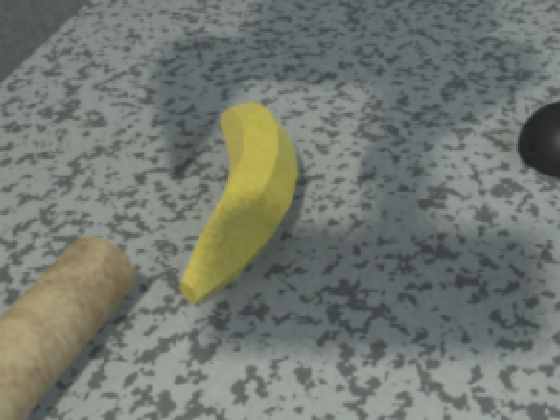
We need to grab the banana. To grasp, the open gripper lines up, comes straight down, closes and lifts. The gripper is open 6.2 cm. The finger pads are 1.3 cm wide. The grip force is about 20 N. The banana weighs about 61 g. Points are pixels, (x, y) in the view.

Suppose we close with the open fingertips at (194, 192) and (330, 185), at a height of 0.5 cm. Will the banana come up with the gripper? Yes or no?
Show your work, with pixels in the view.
Way in: clear.
The fingers overlap it by 2.1 cm from their tips.
Width at the pads: 3.1 cm
Once gripped, the pads press on it head-on.
Weight: about 61 g
Center of mass: (251, 177), 0.6 cm horizontally from the middle of where it's gripped
The pads can hold that.
Answer: Yes
